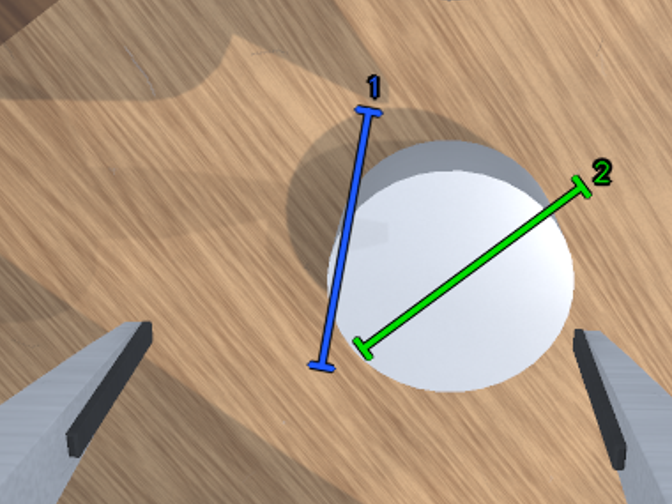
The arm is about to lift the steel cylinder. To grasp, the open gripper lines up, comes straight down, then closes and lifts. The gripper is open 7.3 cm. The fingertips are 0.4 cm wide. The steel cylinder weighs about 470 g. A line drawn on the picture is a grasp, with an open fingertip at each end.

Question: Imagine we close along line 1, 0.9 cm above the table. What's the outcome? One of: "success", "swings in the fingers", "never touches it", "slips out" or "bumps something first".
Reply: slips out
